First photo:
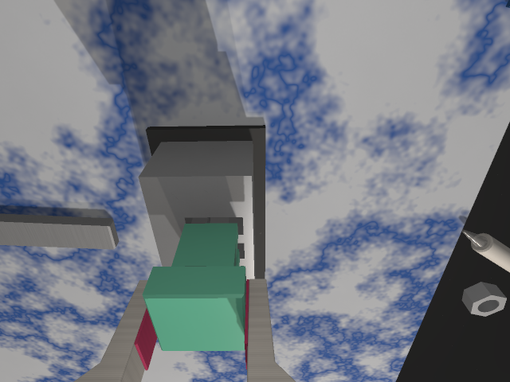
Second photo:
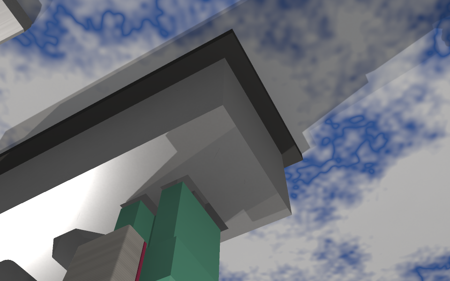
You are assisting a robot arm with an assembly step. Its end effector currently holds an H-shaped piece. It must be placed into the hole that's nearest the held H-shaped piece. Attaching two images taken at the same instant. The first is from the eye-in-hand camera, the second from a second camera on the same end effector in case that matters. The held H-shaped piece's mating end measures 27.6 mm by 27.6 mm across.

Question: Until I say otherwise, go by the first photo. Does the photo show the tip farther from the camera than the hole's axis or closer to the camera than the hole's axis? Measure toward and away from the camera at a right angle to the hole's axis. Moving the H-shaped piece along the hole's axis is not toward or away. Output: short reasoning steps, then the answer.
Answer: The first photo: tip at [213, 241], hole at [216, 239]
The second photo: tip at [171, 217], hole at [175, 217]
Let g be the gap along the axis, d the offset away from the first photo's camera, and s the offset to the right in the first photo
s ≈ -1.1 mm
In the first photo it looks 1.4 mm out along the axis: 0.68 g + 0.73 d = 1.4
In the second photo it looks -1.2 mm across the axis (right is positive): -0.89 d + 0.46 s = -1.2
Solving: g = 1.2 mm, d = 0.8 mm
=> Farther
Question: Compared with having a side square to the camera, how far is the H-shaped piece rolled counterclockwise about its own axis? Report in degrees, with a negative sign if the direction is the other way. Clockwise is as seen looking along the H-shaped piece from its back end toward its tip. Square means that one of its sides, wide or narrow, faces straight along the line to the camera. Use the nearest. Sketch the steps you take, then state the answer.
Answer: Across its tip, its midline runs from [190, 241] to [236, 241]
Square to the camera, that would run from [190, 237] to [236, 245]
So it's rolled about 13° counterclockwise
=> 13
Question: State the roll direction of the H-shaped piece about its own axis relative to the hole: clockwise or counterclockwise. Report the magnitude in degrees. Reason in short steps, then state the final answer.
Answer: Across its tip, its midline runs from [190, 241] to [236, 241]
Matched to the hole, that would run from [190, 241] to [236, 241]
So it's rolled about 0°
=> 0°
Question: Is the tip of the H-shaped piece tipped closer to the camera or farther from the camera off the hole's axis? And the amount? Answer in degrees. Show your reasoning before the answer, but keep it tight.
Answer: If it were straight, the H-shaped piece would be seen about 43° from end-on
It's seen about 44° from end-on
Its back end leans 44 - 43 = 1° farther from the camera, so its tip points closer to the camera
=> 1° closer
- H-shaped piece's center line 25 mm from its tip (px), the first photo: [207, 277]
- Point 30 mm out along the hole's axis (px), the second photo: [165, 279]
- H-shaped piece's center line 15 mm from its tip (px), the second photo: [166, 246]
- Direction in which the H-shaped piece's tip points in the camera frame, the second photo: [0.01, -0.55, 0.84]
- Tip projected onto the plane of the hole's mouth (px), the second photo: [172, 215]
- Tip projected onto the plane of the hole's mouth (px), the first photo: [214, 239]
